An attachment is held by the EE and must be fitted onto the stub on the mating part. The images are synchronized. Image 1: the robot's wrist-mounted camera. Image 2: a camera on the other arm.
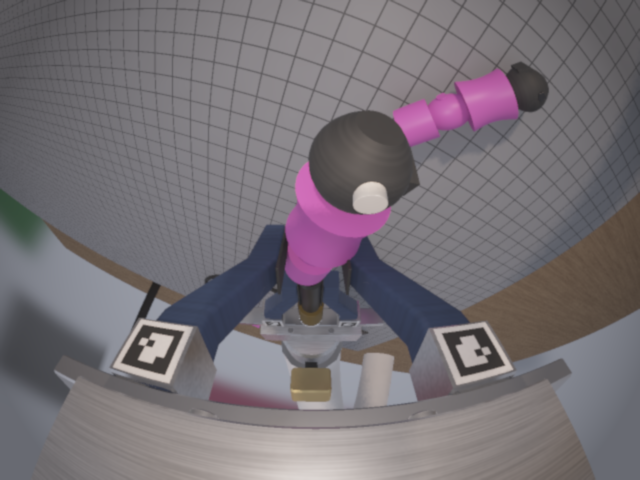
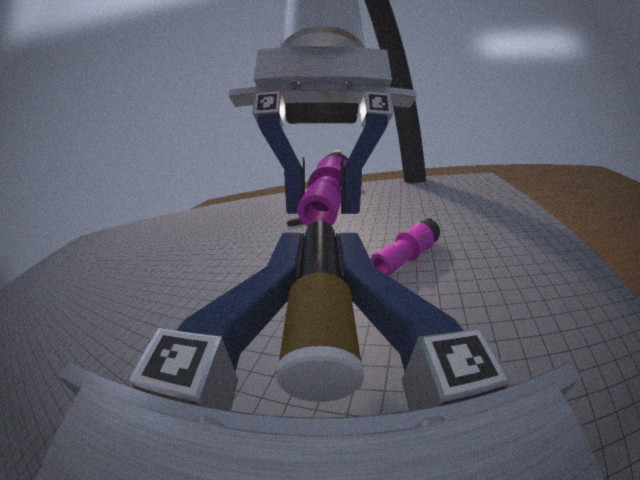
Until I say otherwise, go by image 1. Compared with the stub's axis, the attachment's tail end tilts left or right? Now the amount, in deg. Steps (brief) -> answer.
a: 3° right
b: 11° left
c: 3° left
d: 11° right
Leading end at (306, 263)
50 mm back along its center line: (336, 208)
If it were straight, that would be at (303, 185)
The difference has a component of 31.8 px right
At about 3.39 px/mm, that's 31.8 / 3.39 = 9.4 mm
Its tail end leans asin(9.4 / 50) = 11° that way, so its leading end points left
Answer: d

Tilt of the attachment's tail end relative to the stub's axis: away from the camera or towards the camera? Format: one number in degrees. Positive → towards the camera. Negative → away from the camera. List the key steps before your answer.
Leading end at (306, 263)
50 mm back along its center line: (336, 208)
If it were straight, that would be at (303, 185)
The difference has a component of 20.0 px towards the camera
At about 2.48 px/mm, that's 20.0 / 2.48 = 8.1 mm
Its tail end leans asin(8.1 / 50) = 9° that way, so its leading end points away from the camera
Answer: 9

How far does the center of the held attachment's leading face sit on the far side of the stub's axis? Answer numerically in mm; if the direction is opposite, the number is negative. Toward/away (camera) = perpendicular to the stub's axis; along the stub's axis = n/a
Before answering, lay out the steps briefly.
Image 1: leading end at (306, 263), stub at (310, 278)
Image 2: leading end at (316, 213), stub at (319, 233)
Let g be the gap along the axis, d the offset away from image 1's camera, and s the offset to the right in image 1
s ≈ -1.7 mm
In image 1 it looks 6.6 mm out along the axis: 0.42 g + 0.91 d + 0.01 s = 6.6
In image 2 it looks 10.0 mm out along the axis: 0.42 g - 0.9 d - 0.04 s = 10.0
Solving: g = 19.7 mm, d = -1.8 mm
Answer: -1.8
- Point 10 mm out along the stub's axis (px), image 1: (310, 269)
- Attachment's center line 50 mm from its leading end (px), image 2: (332, 177)
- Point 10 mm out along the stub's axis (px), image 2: (319, 224)
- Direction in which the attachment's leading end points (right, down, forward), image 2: [-0.19, 0.57, -0.80]
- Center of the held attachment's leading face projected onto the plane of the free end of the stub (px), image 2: (316, 229)
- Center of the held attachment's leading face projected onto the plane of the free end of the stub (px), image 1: (307, 281)
